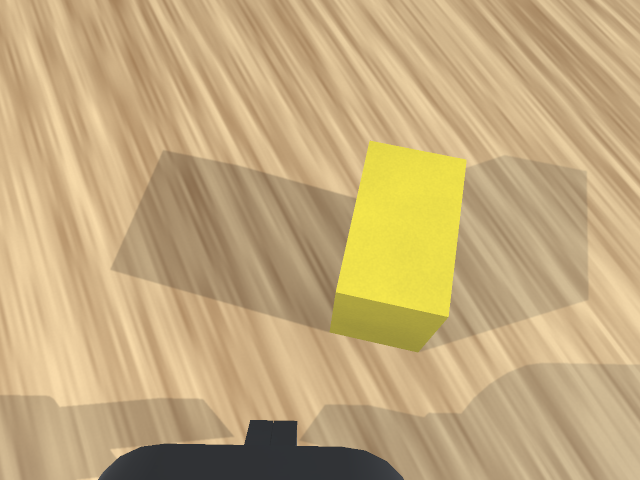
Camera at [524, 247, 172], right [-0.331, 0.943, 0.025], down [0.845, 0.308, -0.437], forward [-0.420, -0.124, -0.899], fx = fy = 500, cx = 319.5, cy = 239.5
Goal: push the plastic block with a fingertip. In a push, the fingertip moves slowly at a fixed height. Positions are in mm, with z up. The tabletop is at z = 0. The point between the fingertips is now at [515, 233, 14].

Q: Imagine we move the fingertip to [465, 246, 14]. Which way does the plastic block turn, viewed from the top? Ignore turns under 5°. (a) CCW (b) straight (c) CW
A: b

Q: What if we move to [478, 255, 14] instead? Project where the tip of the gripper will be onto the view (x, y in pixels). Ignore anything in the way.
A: [378, 342]

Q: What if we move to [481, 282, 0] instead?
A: [447, 387]
